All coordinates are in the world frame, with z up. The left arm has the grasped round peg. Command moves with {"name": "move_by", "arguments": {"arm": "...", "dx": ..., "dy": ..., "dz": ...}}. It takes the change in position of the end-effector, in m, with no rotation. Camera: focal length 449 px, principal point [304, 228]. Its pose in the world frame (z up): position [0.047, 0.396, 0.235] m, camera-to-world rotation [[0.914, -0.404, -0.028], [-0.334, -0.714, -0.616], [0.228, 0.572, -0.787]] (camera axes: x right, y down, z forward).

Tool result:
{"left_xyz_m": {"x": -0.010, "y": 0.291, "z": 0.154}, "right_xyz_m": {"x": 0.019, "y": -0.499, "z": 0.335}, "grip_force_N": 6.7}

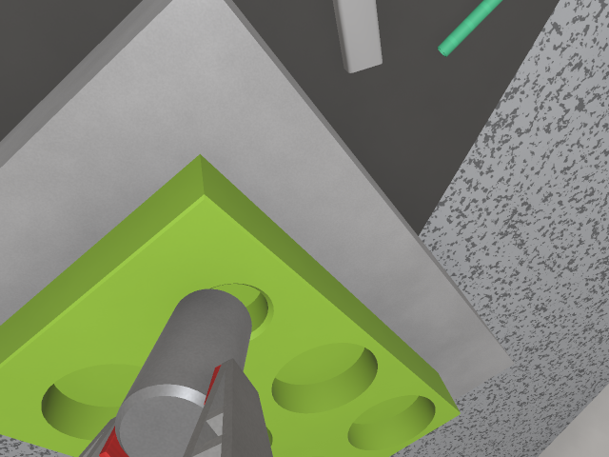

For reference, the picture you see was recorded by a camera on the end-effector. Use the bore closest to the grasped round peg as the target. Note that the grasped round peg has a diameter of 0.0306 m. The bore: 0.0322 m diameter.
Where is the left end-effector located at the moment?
{"x": -0.010, "y": 0.291, "z": 0.154}
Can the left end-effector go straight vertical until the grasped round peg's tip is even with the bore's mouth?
{"name": "move_by", "arguments": {"arm": "left", "dx": 0.000, "dy": 0.000, "dz": -0.006}}
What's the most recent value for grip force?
6.7 N
